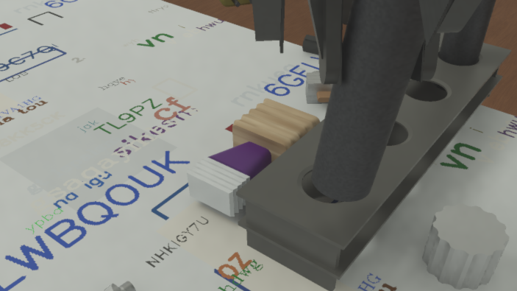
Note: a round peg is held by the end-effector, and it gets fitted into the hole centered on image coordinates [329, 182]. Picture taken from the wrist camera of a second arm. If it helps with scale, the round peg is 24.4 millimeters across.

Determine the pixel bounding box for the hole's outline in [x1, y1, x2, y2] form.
[301, 165, 358, 201]
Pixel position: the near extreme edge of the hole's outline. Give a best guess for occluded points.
(327, 201)
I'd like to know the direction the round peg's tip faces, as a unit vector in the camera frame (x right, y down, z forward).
[-0.12, 0.72, 0.68]
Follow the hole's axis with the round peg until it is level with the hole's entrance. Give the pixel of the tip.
(337, 214)
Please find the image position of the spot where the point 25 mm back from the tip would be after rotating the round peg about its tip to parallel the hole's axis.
(348, 127)
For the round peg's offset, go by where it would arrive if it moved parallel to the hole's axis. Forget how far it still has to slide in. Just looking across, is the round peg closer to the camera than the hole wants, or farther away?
closer
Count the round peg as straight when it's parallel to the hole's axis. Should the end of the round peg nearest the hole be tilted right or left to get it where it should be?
right
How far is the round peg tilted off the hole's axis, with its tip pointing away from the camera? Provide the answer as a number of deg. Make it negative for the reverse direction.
1
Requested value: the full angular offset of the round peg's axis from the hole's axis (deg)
7
